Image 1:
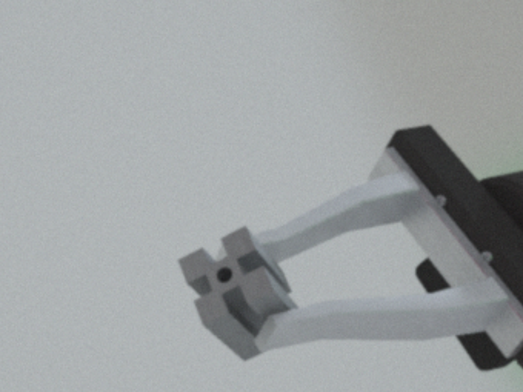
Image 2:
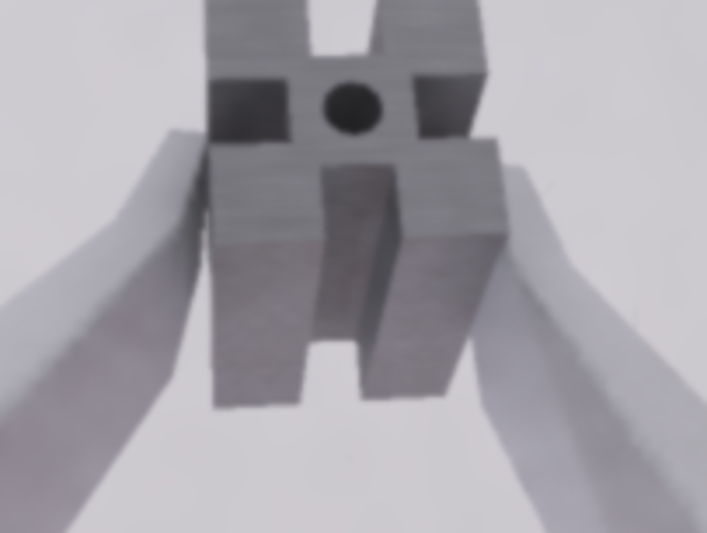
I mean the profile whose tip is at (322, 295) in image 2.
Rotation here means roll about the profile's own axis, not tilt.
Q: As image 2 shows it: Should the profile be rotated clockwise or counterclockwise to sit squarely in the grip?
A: Clockwise
